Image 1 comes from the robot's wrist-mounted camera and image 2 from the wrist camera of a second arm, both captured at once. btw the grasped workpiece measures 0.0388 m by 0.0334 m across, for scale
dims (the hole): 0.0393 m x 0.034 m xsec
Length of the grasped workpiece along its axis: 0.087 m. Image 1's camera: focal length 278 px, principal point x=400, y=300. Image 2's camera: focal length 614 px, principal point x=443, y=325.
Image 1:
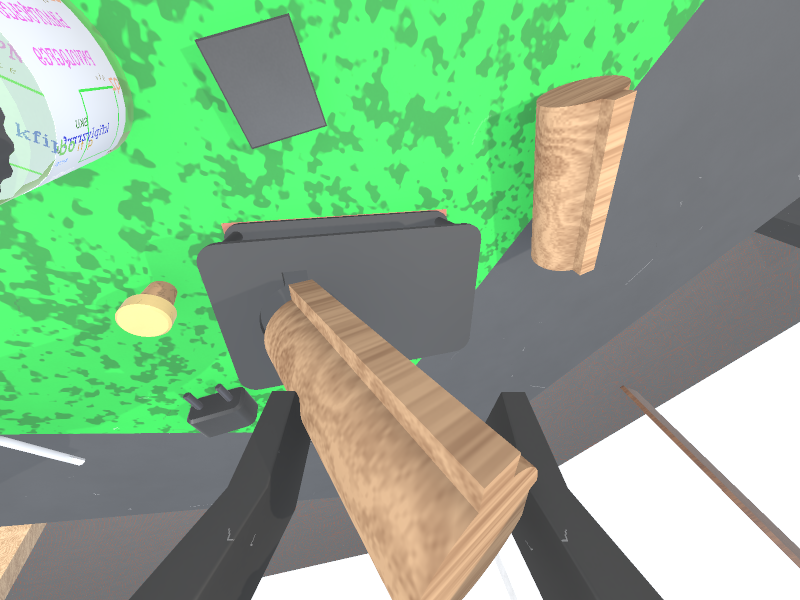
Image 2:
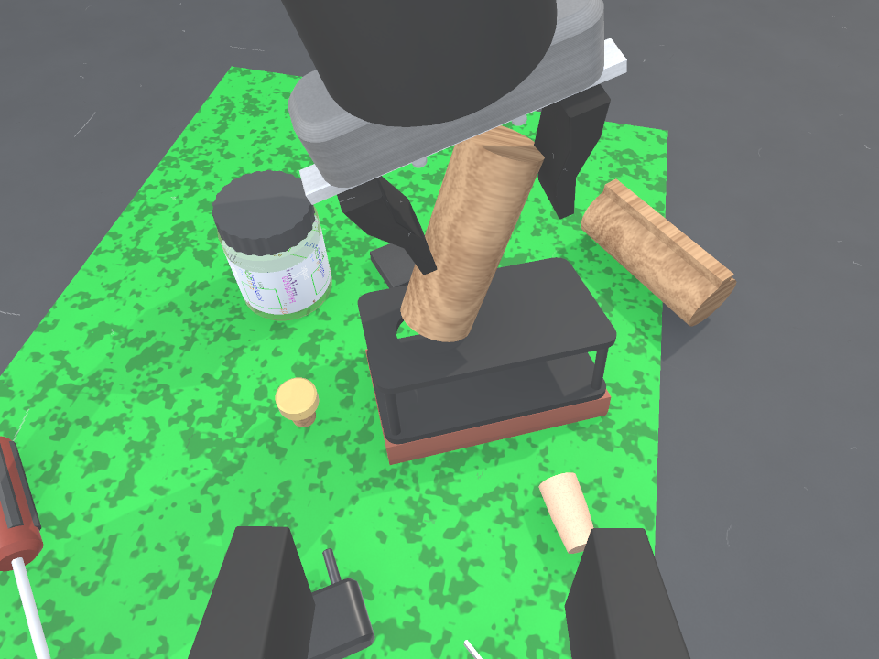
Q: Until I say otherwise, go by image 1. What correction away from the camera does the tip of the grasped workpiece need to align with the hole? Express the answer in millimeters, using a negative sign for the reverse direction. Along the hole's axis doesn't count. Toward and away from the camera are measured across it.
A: -1

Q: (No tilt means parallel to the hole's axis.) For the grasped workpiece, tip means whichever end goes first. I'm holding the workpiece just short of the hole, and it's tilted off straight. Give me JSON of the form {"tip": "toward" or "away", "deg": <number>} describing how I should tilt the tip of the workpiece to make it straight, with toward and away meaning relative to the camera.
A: {"tip": "toward", "deg": 4}

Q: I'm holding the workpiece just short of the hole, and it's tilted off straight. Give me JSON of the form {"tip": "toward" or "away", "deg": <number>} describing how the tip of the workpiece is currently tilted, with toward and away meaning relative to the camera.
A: {"tip": "away", "deg": 4}

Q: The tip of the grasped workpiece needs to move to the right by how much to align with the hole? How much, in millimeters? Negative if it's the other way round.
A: -2

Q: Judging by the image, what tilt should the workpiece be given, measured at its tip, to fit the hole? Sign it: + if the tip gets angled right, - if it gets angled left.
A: 20°

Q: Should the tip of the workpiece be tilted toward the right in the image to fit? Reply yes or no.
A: yes

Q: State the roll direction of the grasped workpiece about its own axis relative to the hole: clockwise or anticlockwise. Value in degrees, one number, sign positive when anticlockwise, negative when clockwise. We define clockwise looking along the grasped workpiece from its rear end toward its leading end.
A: -1

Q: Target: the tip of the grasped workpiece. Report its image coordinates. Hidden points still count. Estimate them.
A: x=309, y=332

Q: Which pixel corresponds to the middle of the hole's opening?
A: x=304, y=320

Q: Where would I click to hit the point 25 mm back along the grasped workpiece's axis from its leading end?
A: x=335, y=365

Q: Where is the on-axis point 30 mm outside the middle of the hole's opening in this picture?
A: x=301, y=366

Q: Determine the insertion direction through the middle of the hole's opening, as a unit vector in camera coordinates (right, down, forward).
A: [-0.27, -0.43, 0.86]

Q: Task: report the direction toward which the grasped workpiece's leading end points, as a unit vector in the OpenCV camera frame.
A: [-0.59, -0.36, 0.72]

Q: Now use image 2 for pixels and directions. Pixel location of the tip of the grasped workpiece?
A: x=436, y=317

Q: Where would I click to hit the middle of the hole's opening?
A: x=432, y=328

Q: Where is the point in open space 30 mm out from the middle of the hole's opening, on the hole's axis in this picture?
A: x=428, y=277

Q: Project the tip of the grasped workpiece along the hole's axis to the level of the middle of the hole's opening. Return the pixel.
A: x=436, y=329

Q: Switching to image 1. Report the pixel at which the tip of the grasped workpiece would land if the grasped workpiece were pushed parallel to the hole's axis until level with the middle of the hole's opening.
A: x=309, y=323

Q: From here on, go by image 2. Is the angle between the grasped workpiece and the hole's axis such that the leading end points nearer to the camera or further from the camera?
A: Nearer

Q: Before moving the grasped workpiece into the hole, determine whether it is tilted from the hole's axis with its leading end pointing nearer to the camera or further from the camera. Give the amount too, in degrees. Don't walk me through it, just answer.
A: 4 degrees nearer

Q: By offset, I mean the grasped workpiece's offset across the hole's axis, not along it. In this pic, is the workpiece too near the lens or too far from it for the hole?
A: Too near

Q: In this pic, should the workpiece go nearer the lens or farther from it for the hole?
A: Farther
